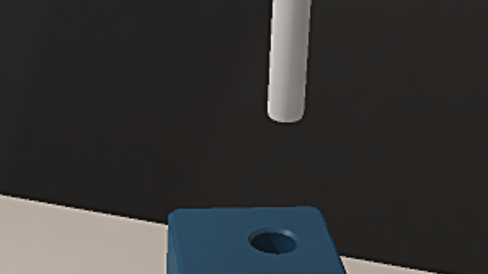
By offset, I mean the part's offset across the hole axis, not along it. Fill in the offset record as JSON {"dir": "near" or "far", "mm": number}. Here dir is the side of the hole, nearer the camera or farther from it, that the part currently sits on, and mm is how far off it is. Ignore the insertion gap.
{"dir": "far", "mm": 2}
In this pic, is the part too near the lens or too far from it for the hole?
Too far
